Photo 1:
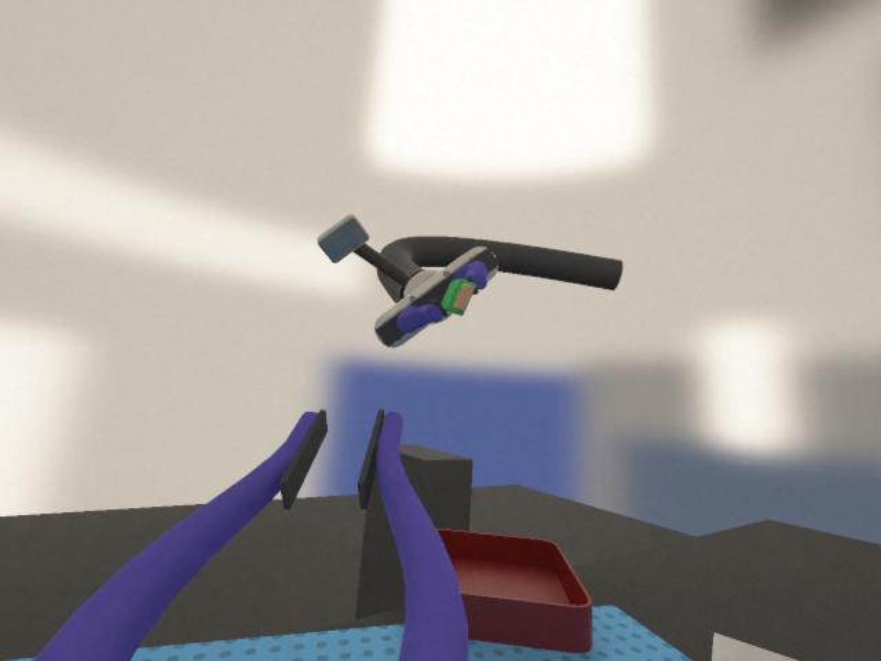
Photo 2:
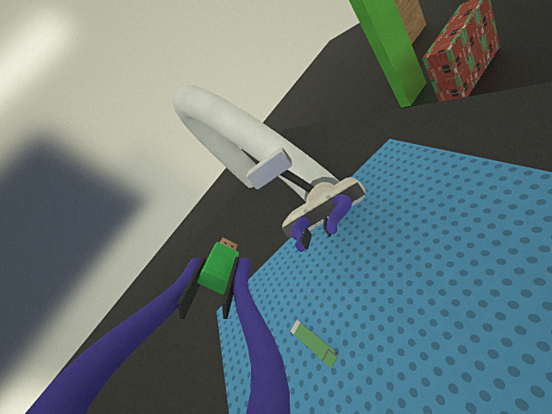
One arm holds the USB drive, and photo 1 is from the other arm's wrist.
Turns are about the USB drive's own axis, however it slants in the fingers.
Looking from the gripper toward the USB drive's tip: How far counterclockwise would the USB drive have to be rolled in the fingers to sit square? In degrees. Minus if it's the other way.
+30
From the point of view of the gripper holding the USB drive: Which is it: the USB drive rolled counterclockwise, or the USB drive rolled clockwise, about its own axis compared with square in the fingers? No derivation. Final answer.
clockwise
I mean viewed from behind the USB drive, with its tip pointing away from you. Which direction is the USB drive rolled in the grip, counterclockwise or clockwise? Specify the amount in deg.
30 degrees clockwise
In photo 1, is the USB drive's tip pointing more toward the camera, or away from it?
toward
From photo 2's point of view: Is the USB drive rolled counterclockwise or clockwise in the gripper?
clockwise
